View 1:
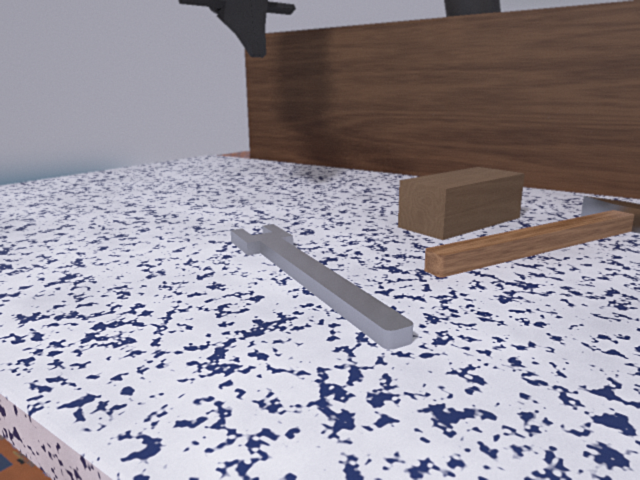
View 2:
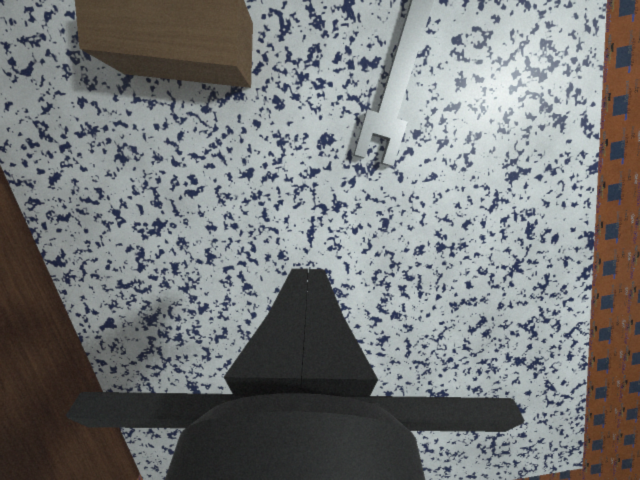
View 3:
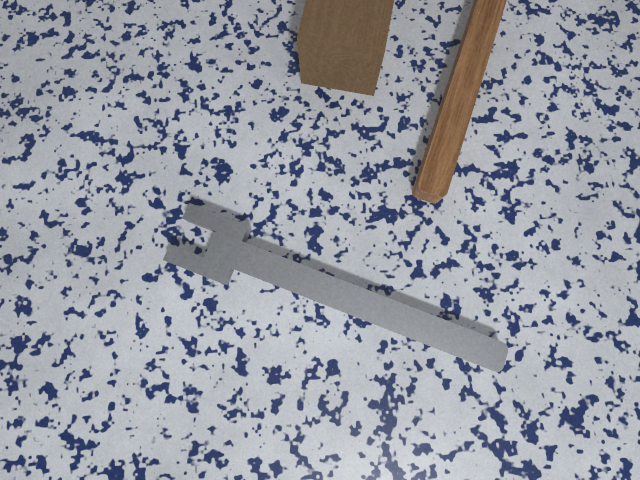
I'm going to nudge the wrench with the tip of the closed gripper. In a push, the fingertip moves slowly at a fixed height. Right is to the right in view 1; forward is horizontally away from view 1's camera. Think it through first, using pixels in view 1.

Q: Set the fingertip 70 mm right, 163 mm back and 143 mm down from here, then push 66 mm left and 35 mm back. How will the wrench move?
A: Center of mass: (301, 266)
Path: (342, 264) to (237, 284)
Looking along the push, its line passes 10 mm left of the center of mass.
Pushing on the left turns it clockwise.
Answer: It slides, and turns clockwise by about 35° (seen from above).
